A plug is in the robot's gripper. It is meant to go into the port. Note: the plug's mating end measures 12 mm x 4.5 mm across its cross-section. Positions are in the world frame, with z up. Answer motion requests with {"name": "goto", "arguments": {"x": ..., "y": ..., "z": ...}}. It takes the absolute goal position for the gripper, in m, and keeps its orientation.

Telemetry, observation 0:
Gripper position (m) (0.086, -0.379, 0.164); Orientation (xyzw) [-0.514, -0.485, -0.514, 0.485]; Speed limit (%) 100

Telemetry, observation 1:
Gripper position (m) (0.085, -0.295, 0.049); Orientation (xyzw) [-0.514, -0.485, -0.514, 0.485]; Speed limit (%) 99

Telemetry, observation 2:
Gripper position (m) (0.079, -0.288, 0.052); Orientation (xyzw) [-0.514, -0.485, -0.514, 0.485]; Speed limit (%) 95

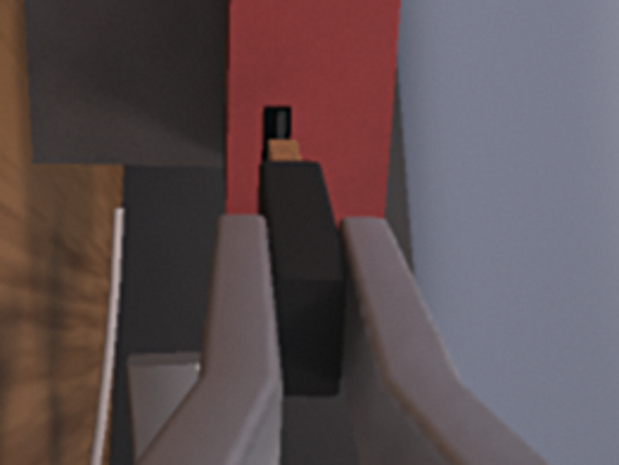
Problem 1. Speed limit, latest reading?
95%
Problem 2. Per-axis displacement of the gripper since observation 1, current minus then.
(-0.006, 0.007, 0.003)
